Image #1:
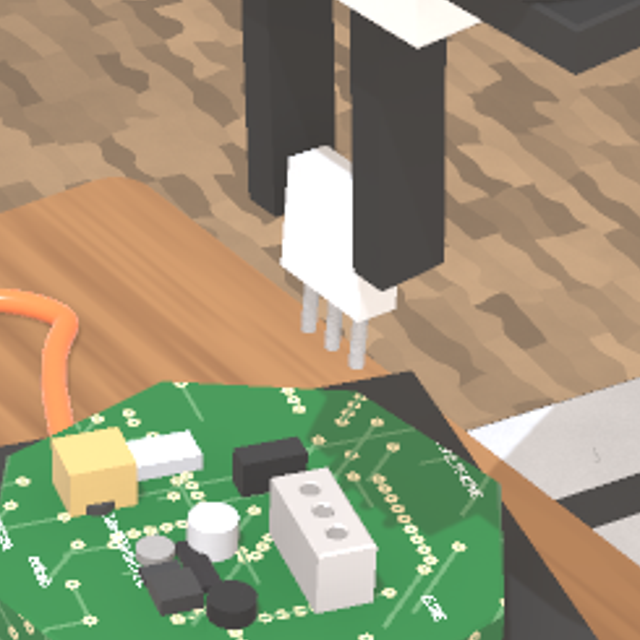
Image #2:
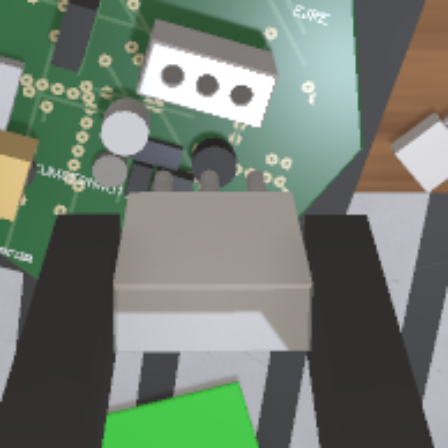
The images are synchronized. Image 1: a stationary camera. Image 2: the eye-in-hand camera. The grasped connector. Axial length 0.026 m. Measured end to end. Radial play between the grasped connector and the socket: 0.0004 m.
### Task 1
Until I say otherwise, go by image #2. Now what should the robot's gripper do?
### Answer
Tilt the grasped connector's back end 2° further from the camera, pivoting on its tip. Twist it 17° clockwise, as seen from its back end. Then guide it straight in.
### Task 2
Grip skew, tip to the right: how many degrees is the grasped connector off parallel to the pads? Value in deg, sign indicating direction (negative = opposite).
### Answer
-1
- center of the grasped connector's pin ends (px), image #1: (332, 346)
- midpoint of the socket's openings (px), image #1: (323, 509)
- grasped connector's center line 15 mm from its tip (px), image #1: (340, 249)
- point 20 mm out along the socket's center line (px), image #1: (329, 391)
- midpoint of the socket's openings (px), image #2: (207, 85)
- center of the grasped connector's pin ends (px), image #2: (209, 178)
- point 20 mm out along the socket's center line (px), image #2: (208, 149)
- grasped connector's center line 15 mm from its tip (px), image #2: (211, 250)
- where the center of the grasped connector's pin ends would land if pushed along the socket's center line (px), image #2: (207, 86)
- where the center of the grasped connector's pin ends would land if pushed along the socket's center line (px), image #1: (323, 509)
